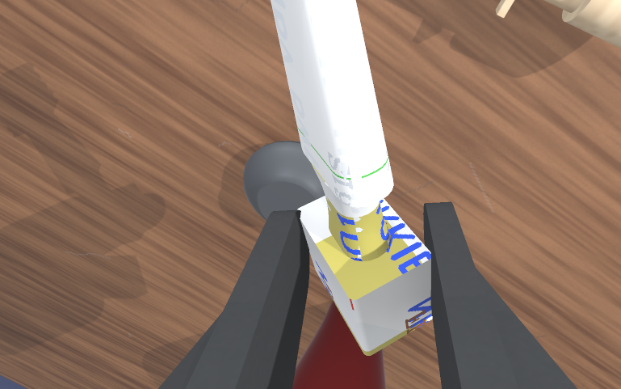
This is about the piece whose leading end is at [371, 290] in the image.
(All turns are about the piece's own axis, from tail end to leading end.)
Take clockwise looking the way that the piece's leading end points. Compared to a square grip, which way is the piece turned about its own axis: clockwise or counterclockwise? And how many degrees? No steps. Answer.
counterclockwise, 29°
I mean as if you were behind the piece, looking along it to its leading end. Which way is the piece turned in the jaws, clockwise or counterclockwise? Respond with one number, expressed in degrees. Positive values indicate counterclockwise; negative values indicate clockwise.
29
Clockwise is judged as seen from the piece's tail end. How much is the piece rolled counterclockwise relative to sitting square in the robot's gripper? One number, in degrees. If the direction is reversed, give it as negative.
29
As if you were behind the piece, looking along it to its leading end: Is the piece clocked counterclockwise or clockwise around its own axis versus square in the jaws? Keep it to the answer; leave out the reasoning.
counterclockwise
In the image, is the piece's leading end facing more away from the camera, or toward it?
away
